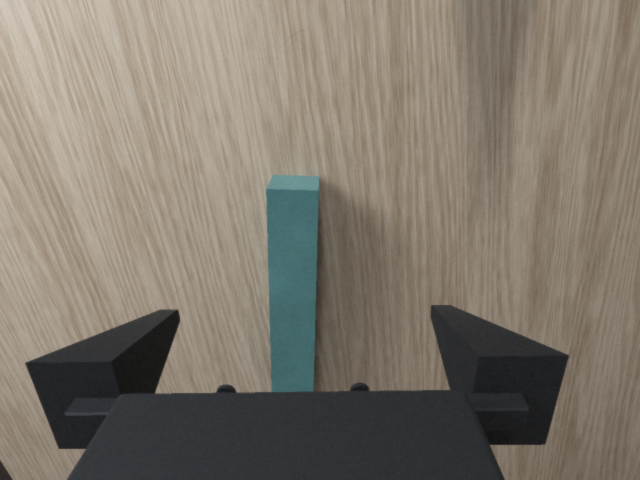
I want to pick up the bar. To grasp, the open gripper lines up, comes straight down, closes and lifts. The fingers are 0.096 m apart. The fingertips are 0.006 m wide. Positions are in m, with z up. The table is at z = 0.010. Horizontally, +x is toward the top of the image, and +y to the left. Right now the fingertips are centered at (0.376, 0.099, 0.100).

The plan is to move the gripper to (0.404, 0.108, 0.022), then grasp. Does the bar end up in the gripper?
Yes.

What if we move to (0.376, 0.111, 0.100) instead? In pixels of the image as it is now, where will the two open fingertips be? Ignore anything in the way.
(148, 314) and (399, 310)

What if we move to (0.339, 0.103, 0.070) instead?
(200, 343) and (398, 340)
